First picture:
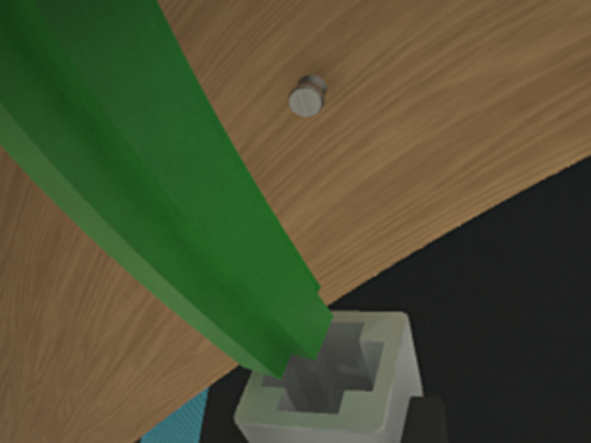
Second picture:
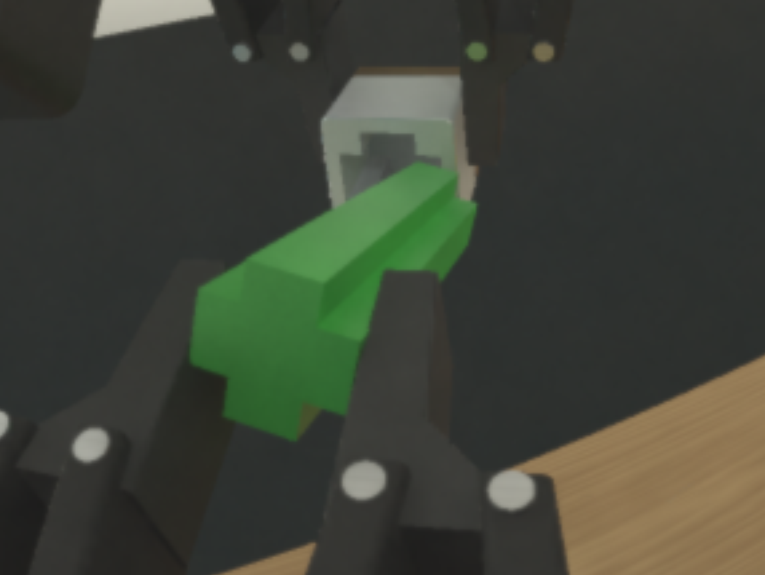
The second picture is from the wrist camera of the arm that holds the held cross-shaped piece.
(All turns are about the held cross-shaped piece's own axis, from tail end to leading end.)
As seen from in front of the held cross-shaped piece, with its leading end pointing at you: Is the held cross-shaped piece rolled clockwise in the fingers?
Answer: No

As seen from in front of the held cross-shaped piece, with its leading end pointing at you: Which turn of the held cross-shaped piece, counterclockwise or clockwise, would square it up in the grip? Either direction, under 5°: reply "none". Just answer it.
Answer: Clockwise
